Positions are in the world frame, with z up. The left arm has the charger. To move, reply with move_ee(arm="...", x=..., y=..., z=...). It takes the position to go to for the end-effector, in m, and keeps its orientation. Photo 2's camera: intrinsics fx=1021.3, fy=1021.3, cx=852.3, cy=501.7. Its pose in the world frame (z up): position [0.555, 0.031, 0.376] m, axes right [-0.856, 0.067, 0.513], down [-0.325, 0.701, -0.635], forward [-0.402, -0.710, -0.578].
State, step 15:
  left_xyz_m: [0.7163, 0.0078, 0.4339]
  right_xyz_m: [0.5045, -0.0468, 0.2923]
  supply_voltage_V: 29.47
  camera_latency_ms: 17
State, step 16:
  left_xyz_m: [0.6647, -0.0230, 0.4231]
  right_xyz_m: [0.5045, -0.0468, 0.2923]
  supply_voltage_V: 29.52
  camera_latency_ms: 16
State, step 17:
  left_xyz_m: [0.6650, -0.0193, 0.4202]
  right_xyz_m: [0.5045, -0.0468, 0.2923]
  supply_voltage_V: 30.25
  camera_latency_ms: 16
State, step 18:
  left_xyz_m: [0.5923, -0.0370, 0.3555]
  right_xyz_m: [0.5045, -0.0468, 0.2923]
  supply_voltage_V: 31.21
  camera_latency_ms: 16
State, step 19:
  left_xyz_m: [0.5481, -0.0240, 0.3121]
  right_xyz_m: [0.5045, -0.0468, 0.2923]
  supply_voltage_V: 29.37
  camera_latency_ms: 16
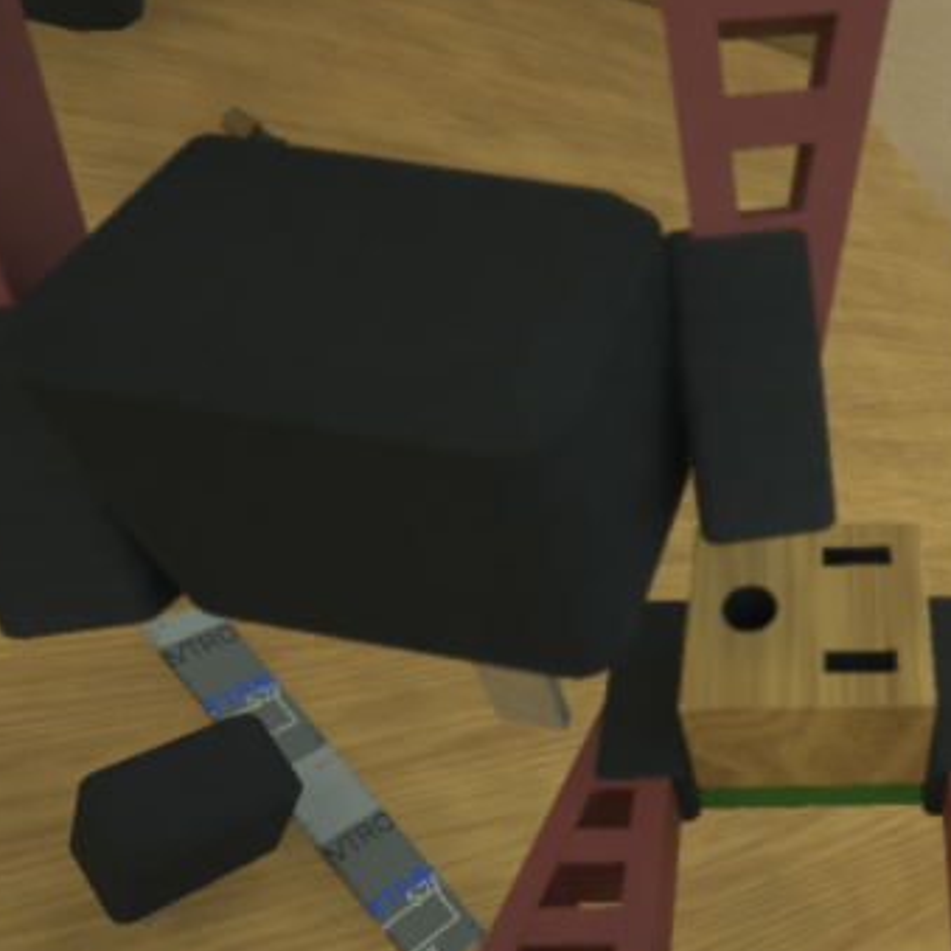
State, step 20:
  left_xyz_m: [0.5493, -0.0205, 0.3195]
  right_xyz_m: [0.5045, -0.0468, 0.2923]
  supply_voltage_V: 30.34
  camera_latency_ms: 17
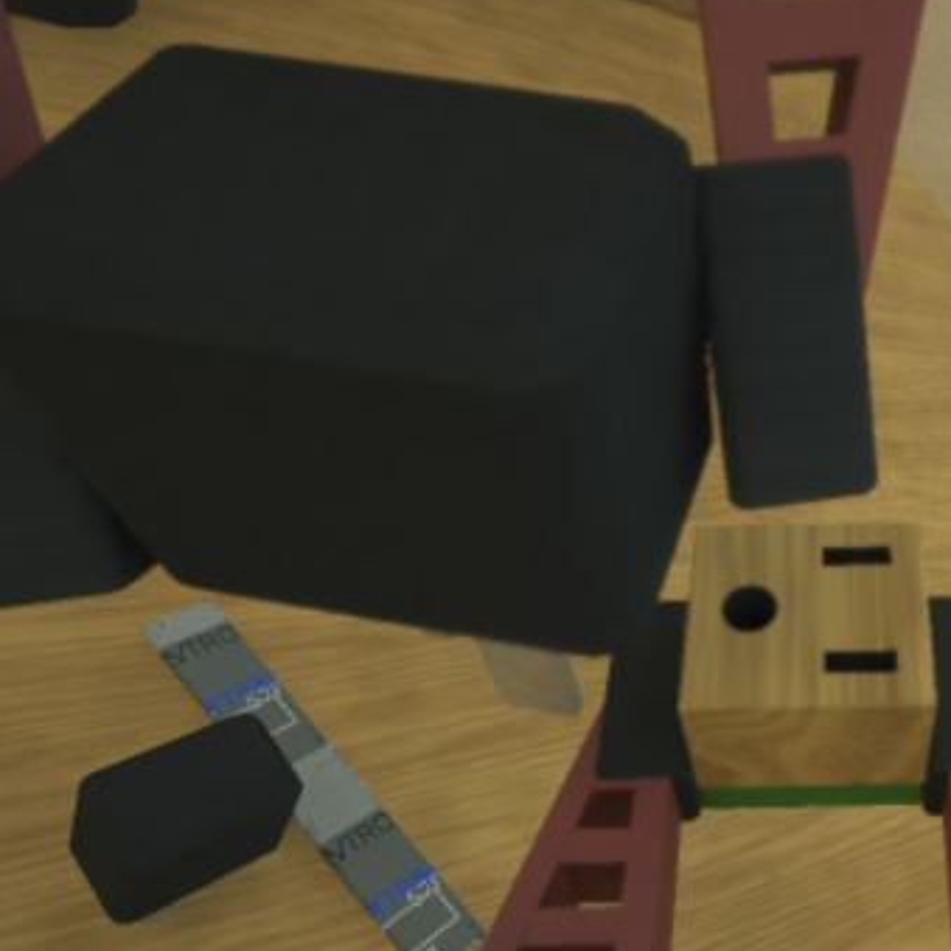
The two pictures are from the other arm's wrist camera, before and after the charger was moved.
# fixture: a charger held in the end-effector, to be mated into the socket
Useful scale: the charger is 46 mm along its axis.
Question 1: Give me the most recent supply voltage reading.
30.34 V
